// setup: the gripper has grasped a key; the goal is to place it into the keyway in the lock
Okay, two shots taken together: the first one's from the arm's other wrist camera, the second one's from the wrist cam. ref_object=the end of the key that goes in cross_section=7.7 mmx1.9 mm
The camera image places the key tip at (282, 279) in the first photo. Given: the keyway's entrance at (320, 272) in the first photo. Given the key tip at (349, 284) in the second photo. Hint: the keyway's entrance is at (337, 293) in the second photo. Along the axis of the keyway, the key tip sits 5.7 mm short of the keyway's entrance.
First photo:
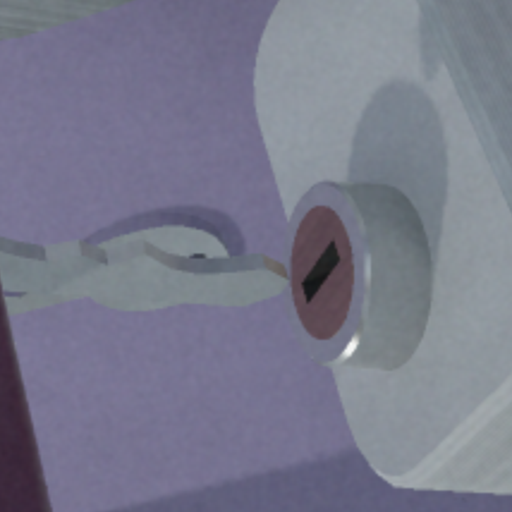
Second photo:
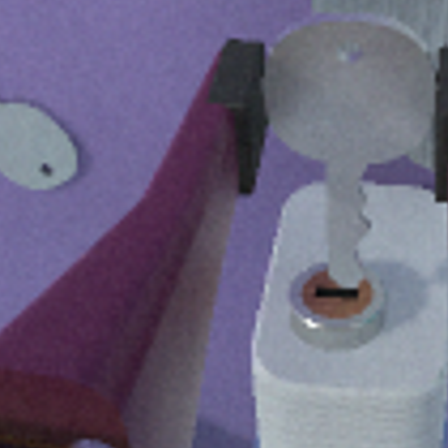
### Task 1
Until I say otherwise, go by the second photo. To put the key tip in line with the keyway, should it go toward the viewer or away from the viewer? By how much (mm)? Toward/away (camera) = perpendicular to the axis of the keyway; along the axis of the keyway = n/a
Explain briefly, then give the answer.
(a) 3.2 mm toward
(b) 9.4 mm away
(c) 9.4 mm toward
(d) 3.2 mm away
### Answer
The second photo: leading end at (349, 284), keyway at (337, 293)
The first photo: leading end at (282, 279), keyway at (320, 272)
Let g be the gap along the axis, d the offset away from the second photo's camera, and s the offset to the right in the second photo
s ≈ 2.3 mm
In the second photo it looks 1.7 mm out along the axis: 0.69 g + 0.72 d - 0.01 s = 1.7
In the first photo it looks 1.0 mm across the axis (down is positive): -0.77 d - 0.64 s = 1.0
Solving: g = 5.8 mm, d = -3.2 mm
Answer: d

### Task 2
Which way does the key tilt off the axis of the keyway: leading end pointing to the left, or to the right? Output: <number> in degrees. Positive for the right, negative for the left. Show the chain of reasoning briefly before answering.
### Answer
Leading end at (349, 284)
50 mm back along its center line: (349, 60)
If it were straight, that would be at (349, 60)
The difference has a component of 0.0 px to the left
At about 6.34 px/mm, that's 0.0 / 6.34 = 0.0 mm
Its rear end leans asin(0.0 / 50) = 0° that way
Answer: 0

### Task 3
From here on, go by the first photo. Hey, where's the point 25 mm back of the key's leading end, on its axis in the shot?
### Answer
(35, 262)

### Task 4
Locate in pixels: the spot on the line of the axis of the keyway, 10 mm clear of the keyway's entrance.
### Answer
(225, 265)

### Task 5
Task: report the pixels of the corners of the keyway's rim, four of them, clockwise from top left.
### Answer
(333, 238), (340, 260), (308, 304), (301, 283)

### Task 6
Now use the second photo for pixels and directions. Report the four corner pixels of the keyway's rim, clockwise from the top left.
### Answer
(316, 286), (359, 289), (358, 299), (314, 296)

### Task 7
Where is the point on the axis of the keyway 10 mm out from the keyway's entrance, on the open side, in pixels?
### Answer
(336, 256)

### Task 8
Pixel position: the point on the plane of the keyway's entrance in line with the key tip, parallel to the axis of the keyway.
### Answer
(349, 304)

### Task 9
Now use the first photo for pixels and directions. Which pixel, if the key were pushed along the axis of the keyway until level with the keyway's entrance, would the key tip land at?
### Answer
(338, 283)
